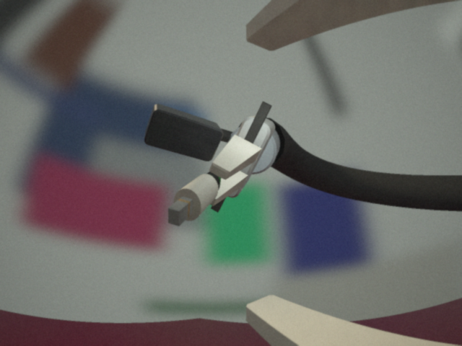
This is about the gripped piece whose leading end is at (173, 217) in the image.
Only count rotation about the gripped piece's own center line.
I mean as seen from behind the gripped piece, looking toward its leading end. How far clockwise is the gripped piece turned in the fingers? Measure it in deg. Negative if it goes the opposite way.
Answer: +17.9

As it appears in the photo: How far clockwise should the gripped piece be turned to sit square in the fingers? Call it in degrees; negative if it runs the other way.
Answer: +17.9
